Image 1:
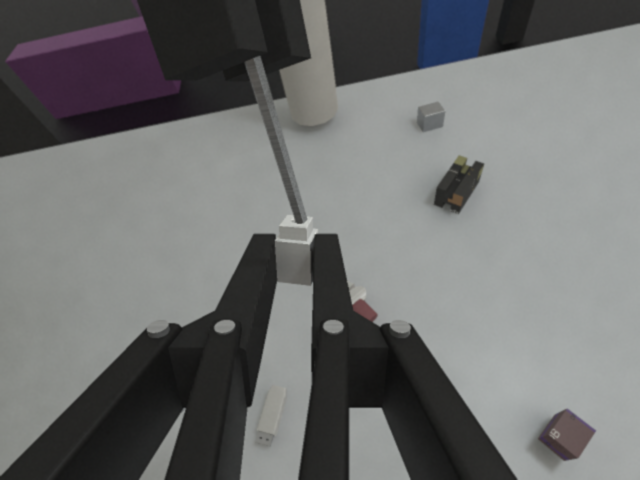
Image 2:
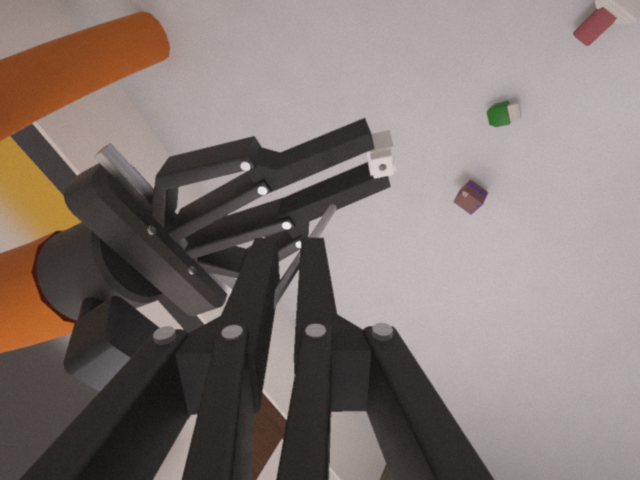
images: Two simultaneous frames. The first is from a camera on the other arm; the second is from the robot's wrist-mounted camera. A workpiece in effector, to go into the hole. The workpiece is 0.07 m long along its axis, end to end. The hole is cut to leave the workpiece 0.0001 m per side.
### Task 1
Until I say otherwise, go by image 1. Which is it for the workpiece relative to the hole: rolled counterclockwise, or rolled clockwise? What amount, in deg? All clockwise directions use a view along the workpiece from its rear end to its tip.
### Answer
Unclear from this view: somewhere between 21.0 deg clockwise and 7.0 deg counterclockwise. A closer look or another angle would help.
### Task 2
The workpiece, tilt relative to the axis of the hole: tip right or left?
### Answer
right
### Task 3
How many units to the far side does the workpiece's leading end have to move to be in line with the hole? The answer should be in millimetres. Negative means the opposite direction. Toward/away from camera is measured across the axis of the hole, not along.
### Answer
27.0
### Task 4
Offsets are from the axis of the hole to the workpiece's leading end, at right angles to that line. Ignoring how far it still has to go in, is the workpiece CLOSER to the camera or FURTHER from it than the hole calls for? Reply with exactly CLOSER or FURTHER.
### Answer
CLOSER
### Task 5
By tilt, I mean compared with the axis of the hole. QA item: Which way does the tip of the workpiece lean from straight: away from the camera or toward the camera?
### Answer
The tip leans 13.2° away from the camera.
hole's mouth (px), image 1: [296, 220]
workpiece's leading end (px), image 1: [301, 220]
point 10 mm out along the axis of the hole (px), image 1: [295, 194]
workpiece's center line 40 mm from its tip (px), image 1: [257, 77]
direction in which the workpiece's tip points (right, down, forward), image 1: [0.20, 0.74, 0.65]
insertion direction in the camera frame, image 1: [0.01, 0.89, 0.46]
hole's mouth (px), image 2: [382, 167]
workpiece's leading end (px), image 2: [333, 207]
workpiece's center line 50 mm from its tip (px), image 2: [289, 274]
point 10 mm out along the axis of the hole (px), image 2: [384, 178]
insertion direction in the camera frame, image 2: [0.05, -0.65, 0.76]
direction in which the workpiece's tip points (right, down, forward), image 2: [0.34, -0.56, 0.76]
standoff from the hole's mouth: 12.0 mm
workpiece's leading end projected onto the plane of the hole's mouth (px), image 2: [333, 193]
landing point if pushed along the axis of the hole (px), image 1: [302, 257]
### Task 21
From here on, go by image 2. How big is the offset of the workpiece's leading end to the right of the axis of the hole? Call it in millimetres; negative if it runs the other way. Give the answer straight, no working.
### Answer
-24.1
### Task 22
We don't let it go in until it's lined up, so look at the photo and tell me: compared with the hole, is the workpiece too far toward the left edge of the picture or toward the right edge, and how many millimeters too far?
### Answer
Toward the left edge, 24.1 mm
